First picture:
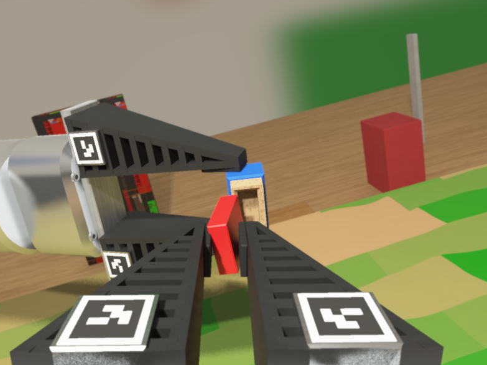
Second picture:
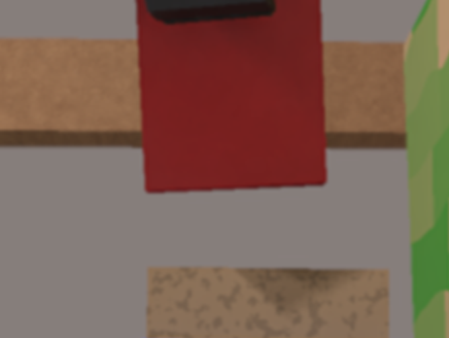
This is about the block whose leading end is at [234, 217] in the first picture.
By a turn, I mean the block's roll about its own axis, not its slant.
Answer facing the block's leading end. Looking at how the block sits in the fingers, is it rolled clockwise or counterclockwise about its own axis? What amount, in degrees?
Clockwise, 12 degrees
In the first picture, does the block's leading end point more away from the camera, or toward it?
Away
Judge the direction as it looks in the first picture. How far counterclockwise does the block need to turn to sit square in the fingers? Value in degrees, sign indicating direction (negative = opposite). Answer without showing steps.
-12
